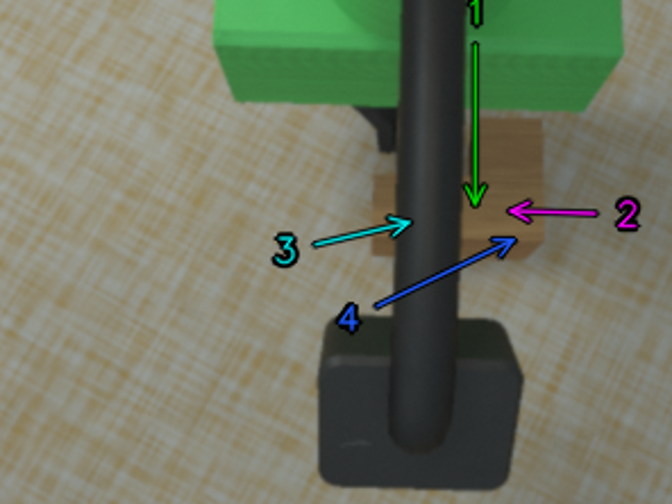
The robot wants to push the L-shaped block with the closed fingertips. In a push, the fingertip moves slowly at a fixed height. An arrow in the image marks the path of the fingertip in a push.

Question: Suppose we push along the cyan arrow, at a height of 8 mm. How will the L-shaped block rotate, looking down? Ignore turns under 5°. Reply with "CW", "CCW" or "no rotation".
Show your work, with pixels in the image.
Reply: The push goes from (314, 244) to (408, 222).
In the image, it goes mostly right.
The center of mass is at (467, 203). Projected to the push's height, it's at (464, 209).
The push's line passes through the center of mass.
Pushing right, through the center of mass, slides it with almost no turn.
Answer: no rotation
